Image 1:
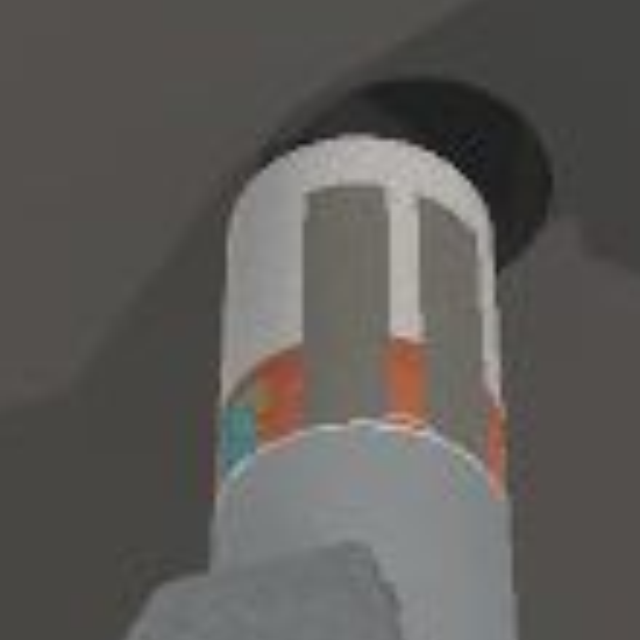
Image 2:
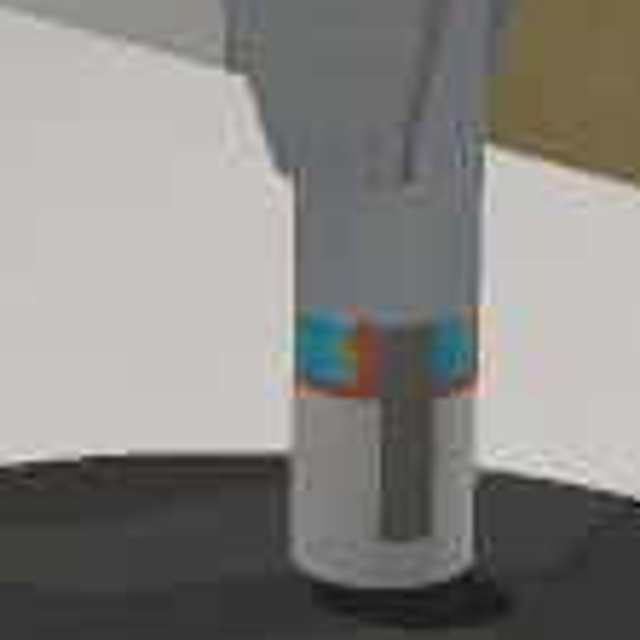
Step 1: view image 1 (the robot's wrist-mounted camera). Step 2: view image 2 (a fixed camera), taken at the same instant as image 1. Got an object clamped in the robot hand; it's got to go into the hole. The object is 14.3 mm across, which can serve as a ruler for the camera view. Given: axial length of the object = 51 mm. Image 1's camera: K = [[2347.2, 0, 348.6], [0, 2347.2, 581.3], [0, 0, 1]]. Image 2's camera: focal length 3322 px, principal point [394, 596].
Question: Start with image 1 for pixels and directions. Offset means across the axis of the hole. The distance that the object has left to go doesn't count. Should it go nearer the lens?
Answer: Yes

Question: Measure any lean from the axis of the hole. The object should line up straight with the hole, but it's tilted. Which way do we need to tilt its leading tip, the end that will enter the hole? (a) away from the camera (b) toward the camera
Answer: a

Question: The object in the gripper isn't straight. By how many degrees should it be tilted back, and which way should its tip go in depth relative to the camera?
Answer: 2.6°, tip away from the camera

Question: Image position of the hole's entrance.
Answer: [417, 191]

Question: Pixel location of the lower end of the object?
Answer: [359, 238]

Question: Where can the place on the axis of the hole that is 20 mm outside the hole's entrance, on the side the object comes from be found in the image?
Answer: [423, 437]

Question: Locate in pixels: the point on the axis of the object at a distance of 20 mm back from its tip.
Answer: [360, 506]

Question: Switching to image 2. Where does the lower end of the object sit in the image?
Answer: [381, 559]

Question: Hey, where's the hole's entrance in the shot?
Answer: [420, 599]

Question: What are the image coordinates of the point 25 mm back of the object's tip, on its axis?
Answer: [387, 253]

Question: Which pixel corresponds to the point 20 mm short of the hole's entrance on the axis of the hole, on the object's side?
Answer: [431, 354]

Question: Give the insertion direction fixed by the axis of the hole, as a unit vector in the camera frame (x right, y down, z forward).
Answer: [-0.04, 0.94, 0.33]

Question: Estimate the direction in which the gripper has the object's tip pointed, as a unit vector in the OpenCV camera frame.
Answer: [-0.02, 0.93, 0.37]

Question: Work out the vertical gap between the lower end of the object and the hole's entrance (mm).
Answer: 2.9 mm

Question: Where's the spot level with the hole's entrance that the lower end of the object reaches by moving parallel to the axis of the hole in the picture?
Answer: [380, 594]

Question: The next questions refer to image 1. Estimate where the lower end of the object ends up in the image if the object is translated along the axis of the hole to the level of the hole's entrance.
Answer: [359, 205]
